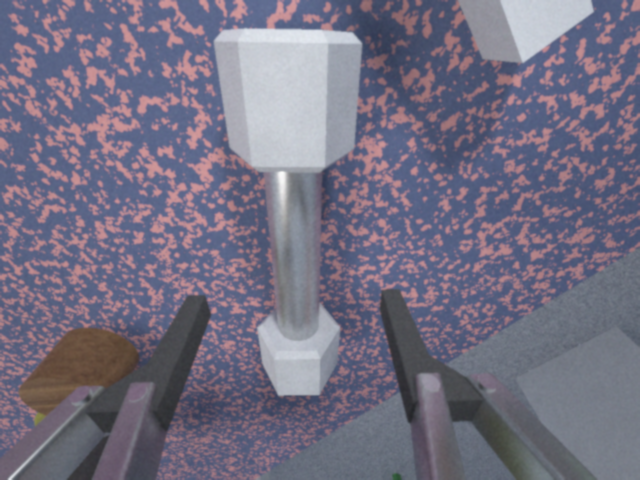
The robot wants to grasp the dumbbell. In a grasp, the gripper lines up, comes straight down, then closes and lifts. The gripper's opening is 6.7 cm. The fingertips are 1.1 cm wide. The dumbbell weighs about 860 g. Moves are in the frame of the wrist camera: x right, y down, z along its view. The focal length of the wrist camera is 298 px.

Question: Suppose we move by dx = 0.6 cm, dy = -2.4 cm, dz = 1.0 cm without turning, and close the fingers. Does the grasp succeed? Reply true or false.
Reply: false

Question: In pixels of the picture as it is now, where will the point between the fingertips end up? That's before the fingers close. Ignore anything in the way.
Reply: (309, 240)

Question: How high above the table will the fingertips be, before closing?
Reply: 3.5 cm
